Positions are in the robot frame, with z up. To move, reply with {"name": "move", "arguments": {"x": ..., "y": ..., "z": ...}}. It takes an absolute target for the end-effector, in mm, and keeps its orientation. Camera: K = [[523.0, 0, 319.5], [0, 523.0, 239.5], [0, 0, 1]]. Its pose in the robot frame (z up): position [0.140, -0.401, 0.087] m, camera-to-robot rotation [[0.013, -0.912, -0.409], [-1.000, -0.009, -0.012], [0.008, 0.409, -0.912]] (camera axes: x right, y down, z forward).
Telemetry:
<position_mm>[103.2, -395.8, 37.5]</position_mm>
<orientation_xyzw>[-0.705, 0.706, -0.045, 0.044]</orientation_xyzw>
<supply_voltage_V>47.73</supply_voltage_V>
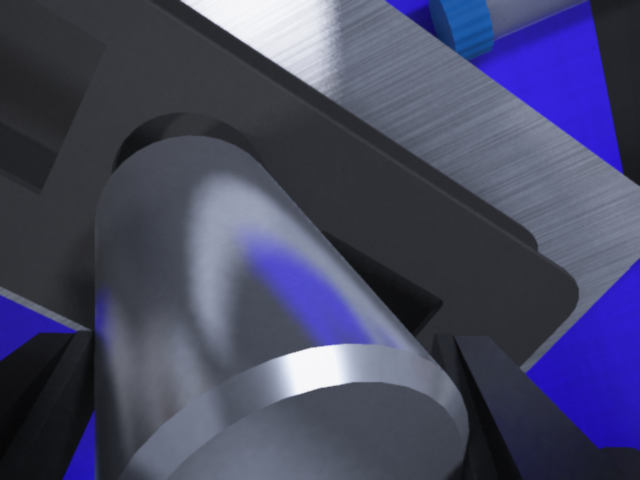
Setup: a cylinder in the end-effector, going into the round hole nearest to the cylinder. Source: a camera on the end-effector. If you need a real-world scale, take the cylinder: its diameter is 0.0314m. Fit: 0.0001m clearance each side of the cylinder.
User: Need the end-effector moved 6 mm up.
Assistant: {"name": "move", "arguments": {"x": 103.2, "y": -395.8, "z": 43.5}}
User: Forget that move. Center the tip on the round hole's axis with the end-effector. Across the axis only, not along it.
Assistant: {"name": "move", "arguments": {"x": 104.1, "y": -393.4, "z": 37.5}}
